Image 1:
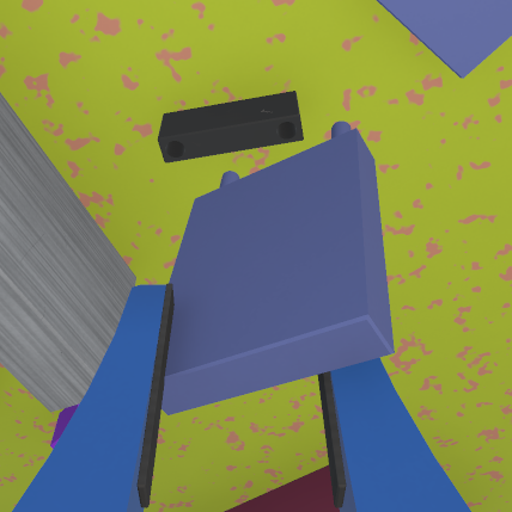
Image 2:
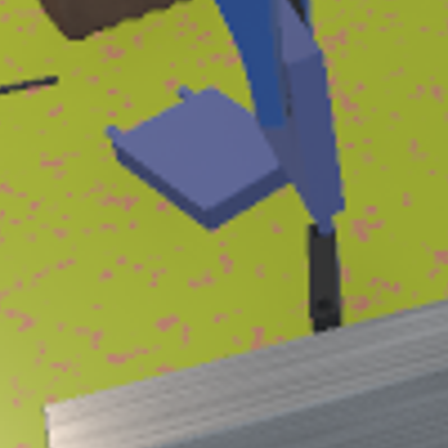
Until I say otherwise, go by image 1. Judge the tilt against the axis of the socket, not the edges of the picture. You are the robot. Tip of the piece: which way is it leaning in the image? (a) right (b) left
a
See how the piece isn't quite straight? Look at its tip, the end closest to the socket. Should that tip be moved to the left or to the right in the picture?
Left
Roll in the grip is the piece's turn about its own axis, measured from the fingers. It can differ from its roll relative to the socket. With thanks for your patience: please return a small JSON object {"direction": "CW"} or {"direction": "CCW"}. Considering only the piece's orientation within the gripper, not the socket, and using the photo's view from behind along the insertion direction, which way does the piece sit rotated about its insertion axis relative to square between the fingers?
{"direction": "CCW"}
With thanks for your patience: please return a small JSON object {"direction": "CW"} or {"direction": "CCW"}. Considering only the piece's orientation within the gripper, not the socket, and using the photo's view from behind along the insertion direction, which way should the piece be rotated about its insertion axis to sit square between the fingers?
{"direction": "CW"}
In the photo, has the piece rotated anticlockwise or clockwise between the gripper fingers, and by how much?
It has rotated 32° anticlockwise between the fingers.
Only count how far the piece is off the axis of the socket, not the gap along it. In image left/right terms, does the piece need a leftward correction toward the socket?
Yes
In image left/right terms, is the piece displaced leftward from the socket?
No
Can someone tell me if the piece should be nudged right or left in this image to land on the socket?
It should be nudged left.
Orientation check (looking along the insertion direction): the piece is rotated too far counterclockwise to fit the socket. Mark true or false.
True
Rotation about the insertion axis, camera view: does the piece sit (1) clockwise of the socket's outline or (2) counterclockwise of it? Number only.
2
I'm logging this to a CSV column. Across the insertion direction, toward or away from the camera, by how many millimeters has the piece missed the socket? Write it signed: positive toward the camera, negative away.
4.3
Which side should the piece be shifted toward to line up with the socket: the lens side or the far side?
the far side
